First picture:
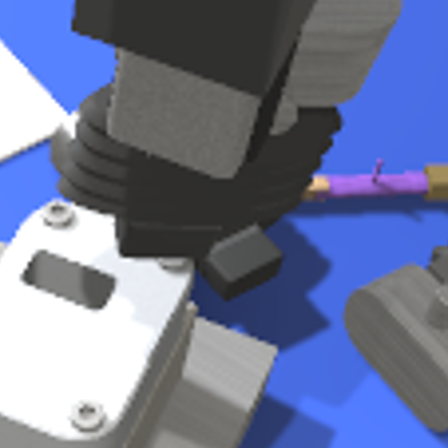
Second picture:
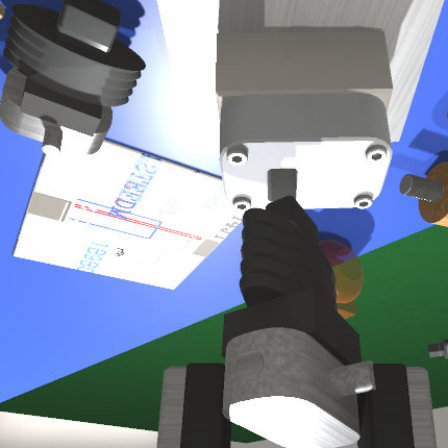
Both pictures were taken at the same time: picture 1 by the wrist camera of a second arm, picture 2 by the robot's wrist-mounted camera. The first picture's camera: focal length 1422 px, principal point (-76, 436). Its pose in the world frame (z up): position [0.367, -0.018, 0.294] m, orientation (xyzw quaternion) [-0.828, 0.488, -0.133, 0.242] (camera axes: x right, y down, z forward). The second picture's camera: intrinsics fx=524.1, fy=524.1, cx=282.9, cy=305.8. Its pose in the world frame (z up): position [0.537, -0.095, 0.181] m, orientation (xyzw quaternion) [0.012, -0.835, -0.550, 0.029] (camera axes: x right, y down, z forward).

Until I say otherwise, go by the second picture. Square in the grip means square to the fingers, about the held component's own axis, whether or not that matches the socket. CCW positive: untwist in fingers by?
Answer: -31°
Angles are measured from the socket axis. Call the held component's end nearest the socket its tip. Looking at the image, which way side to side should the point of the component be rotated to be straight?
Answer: Left
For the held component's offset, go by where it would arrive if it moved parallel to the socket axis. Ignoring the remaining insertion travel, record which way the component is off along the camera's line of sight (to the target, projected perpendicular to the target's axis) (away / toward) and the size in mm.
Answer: Toward, 16 mm
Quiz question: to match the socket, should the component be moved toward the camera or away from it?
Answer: Away from it
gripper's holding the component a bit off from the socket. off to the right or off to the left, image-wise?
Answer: to the right
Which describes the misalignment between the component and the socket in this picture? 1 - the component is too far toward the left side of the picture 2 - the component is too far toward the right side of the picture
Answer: 2
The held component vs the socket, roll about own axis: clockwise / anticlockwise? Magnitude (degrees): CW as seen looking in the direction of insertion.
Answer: 31 deg anticlockwise
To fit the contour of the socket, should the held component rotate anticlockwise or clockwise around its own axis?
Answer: Clockwise
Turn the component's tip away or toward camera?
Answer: toward
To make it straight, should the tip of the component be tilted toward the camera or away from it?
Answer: The tip should be tilted 8° toward the camera.
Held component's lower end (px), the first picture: (160, 241)
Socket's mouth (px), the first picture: (69, 280)
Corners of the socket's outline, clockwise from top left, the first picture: (37, 247), (121, 278), (101, 314), (17, 281)
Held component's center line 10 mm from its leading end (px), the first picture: (175, 204)
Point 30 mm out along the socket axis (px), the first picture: (81, 171)
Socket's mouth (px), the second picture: (282, 185)
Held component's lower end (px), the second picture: (292, 216)
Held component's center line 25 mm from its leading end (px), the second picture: (293, 293)
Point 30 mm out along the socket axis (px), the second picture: (285, 269)
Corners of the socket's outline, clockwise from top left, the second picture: (267, 168), (298, 168), (295, 201), (267, 201)
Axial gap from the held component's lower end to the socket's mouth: 22 mm
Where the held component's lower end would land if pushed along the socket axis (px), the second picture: (289, 151)
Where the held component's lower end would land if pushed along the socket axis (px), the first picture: (145, 317)
